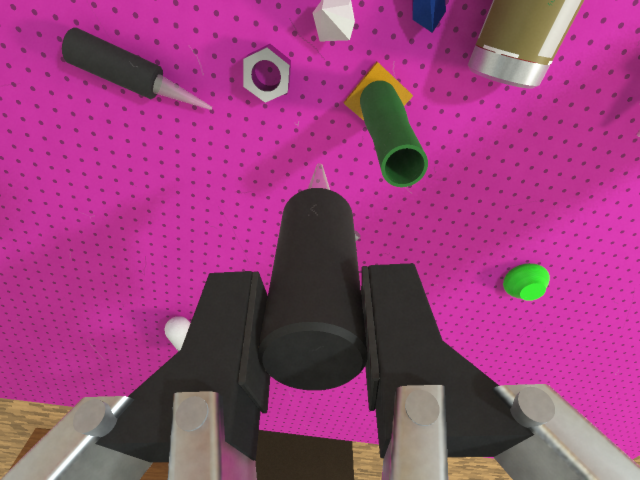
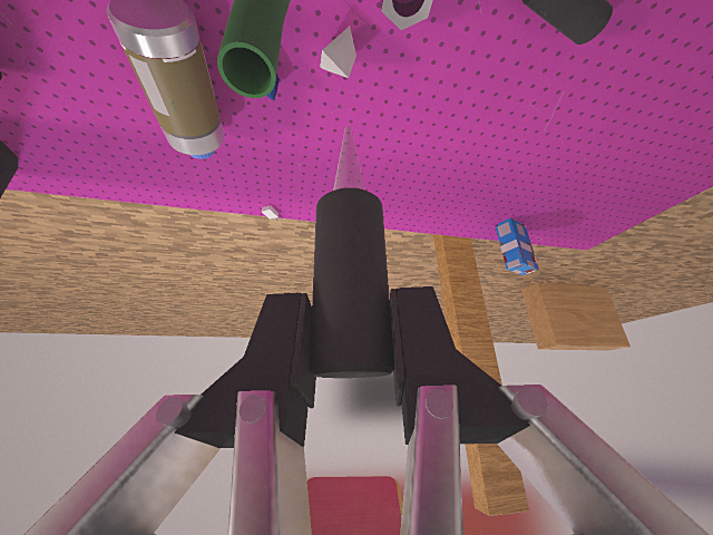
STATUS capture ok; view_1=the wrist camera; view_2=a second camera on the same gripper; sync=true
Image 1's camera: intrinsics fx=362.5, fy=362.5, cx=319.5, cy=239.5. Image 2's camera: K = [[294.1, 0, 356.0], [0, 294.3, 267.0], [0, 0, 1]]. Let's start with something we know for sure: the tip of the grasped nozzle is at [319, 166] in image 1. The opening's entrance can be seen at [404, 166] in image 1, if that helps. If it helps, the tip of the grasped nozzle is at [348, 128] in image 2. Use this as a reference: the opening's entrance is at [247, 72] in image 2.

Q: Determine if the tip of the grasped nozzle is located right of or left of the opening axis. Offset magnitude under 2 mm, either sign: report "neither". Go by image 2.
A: Right

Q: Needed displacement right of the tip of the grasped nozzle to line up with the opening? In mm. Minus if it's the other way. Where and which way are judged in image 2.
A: -35.4
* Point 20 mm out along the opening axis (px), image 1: [413, 190]
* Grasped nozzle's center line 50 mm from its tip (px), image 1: [316, 255]
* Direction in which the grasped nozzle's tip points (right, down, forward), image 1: [0.02, -0.60, 0.80]
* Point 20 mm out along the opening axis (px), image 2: [238, 112]
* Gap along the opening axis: 17.9 mm
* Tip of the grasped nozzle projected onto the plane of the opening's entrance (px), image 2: [347, 94]
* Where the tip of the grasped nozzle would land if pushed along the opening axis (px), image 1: [320, 146]

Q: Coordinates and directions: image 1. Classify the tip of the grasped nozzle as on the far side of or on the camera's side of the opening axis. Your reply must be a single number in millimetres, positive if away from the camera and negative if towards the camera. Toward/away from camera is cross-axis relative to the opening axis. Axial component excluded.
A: -16.6

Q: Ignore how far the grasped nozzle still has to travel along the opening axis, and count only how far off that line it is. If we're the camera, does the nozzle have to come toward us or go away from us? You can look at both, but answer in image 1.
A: away from us

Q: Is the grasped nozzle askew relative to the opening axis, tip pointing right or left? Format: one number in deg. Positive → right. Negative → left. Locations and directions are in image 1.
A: 0
